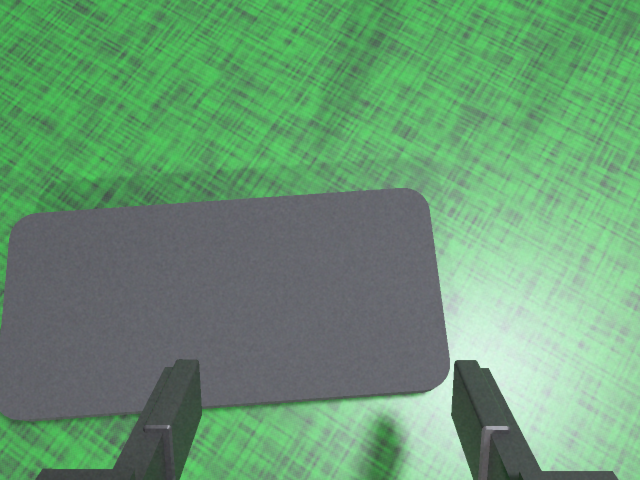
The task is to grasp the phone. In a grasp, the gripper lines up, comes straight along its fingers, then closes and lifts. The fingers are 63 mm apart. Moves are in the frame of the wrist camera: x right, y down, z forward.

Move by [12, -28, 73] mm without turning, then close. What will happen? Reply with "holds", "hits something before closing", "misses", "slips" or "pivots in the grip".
hits something before closing

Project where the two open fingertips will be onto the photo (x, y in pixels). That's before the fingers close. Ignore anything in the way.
[269, 266] and [442, 266]

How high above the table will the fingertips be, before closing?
-2 mm

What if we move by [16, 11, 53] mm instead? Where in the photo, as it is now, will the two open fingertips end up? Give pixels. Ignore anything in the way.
[277, 383] and [466, 384]

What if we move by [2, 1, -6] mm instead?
[204, 396] and [465, 397]
